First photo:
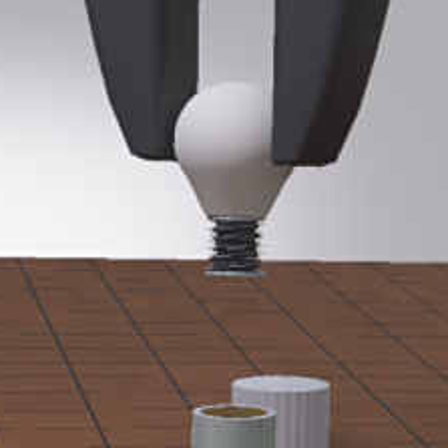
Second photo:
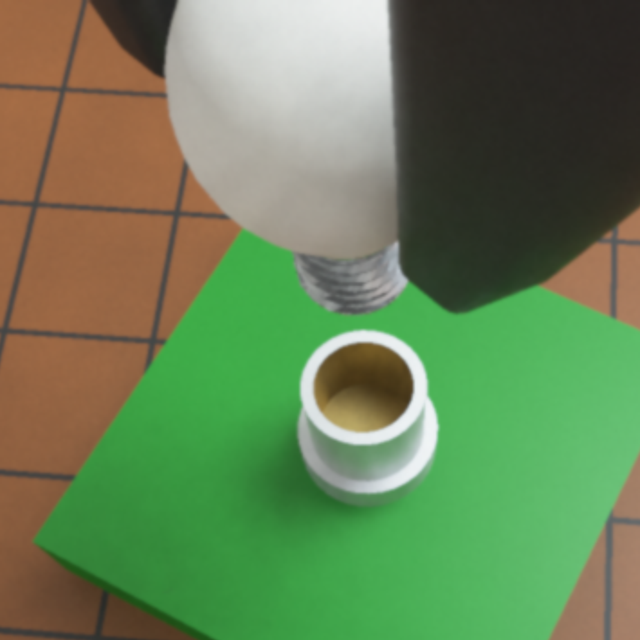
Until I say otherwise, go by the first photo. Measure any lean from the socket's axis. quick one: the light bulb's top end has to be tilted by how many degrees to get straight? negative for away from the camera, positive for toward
+5°
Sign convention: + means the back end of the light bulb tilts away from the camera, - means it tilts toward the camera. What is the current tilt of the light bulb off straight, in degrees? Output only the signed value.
+5
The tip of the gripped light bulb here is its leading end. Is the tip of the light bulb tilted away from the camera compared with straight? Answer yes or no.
no
